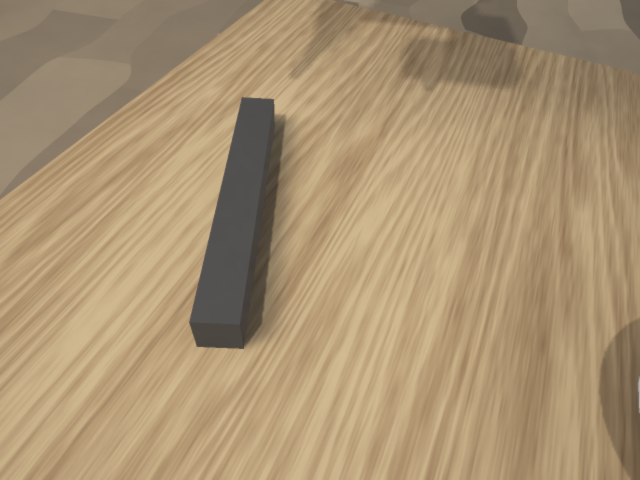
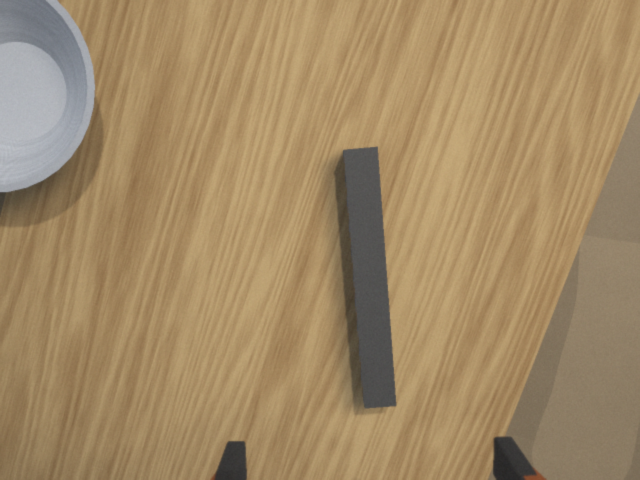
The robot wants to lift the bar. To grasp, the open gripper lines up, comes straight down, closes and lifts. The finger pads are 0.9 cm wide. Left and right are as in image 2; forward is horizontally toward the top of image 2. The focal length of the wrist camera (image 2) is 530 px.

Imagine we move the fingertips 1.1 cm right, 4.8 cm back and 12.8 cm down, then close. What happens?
The fingers miss it, and close on air.
